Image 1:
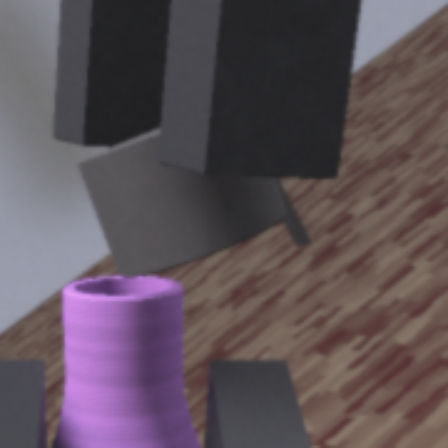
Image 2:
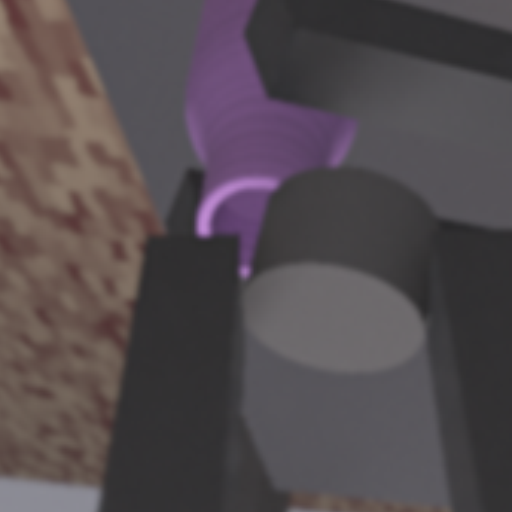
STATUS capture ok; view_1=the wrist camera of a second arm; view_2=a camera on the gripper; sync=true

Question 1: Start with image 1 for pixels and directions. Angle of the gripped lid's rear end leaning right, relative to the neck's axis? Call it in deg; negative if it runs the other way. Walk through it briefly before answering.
Leading end at (202, 245)
10 mm back along its center line: (169, 153)
If it were straight, that would be at (202, 146)
The difference has a component of 32.8 px left
At about 9.86 px/mm, that's 32.8 / 9.86 = 3.3 mm
Its rear end leans asin(3.3 / 10) = 19° that way, so its leading end points right
So: -19

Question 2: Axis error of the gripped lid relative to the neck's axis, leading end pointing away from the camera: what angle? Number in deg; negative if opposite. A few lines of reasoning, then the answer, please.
If it were straight, the gripped lid would be seen about 82° from end-on
It's seen about 82° from end-on
Its rear end leans 82 - 82 = 0°
So: 0

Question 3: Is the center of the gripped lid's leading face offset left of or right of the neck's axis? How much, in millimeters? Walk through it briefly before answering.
Leading end at (202, 245), neck at (122, 286)
Gap along the axis ≈ 5.5 mm
Pushed straight on, it lands at (201, 297)
Its miss has a component of 79.3 px right
Scale that way ≈ 9.18 px/mm
Offset = 79.3 / 9.18 = 8.6 mm
So: right, 8.6 mm

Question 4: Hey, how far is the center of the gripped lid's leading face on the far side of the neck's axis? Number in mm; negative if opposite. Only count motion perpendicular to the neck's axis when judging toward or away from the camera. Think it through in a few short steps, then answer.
Image 1: leading end at (202, 245), neck at (122, 286)
Image 2: leading end at (352, 223), neck at (258, 229)
Let g be the gap along the axis, d the offset away from image 1's camera, and s the offset to the right in image 1
s ≈ 8.6 mm
In image 1 it looks 4.1 mm out along the axis: 0.98 g + 0.18 d - 0.01 s = 4.1
In image 2 it looks 9.6 mm across the axis (right is positive): -0.95 d + 0.32 s = 9.6
Solving: g = 5.6 mm, d = -7.2 mm
So: -7.2
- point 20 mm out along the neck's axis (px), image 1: (119, 101)
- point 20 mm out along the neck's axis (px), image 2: (246, 345)
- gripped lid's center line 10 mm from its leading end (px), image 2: (335, 301)
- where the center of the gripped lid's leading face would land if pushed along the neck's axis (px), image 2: (352, 194)
